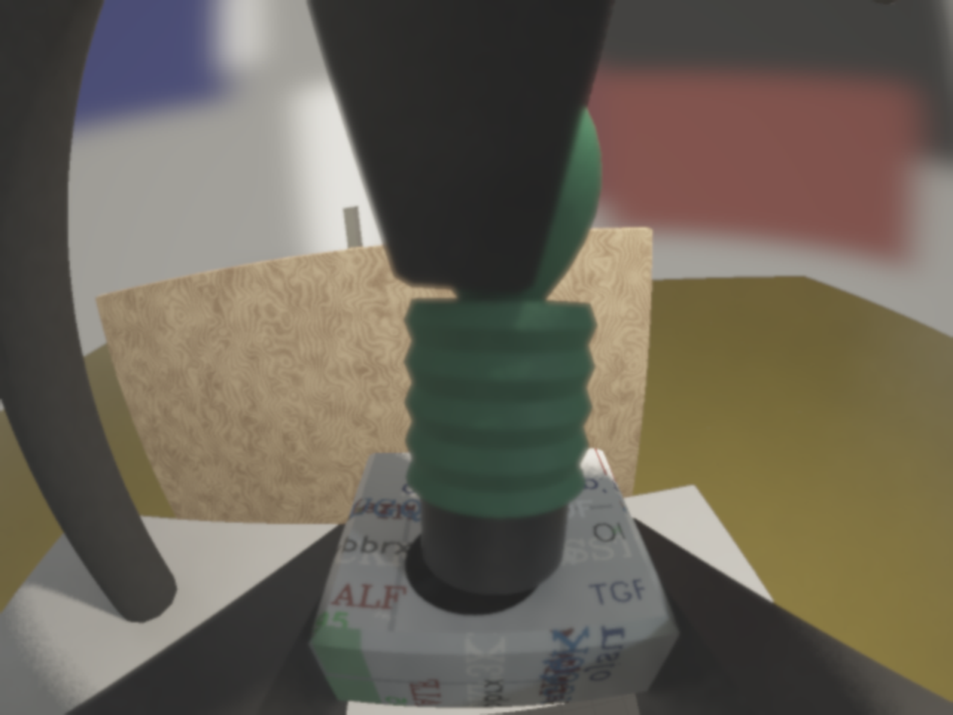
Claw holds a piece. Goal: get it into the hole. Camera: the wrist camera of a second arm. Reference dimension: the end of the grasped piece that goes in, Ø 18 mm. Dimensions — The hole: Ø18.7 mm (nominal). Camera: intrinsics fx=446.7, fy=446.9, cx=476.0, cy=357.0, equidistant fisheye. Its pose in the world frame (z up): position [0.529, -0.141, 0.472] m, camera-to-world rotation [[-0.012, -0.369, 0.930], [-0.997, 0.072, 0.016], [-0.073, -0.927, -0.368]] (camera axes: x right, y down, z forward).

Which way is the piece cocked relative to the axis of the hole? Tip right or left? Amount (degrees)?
1° left

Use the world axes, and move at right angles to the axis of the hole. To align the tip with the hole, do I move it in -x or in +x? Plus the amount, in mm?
0.7 mm +x

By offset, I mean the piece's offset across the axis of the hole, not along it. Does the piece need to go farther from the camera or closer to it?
Farther from the camera, by 0.6 mm.

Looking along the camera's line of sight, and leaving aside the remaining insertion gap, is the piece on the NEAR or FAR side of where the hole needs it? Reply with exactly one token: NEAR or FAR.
NEAR

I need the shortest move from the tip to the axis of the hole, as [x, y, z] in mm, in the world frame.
[0.7, 2.3, 0.1]

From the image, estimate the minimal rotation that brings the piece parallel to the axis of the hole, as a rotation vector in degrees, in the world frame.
[-2, -12, -1]

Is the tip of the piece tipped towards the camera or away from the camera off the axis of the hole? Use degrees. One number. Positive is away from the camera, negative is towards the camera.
-13

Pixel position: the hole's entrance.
(474, 560)

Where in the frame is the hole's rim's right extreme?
(544, 559)

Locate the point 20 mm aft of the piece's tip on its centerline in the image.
(498, 404)

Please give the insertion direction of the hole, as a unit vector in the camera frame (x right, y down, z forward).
[0.01, 0.93, 0.36]

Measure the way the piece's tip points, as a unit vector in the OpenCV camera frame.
[-0.02, 0.99, 0.15]

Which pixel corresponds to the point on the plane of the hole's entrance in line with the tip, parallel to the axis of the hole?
(492, 564)

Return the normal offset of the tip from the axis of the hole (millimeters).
2.4

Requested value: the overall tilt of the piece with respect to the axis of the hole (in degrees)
13
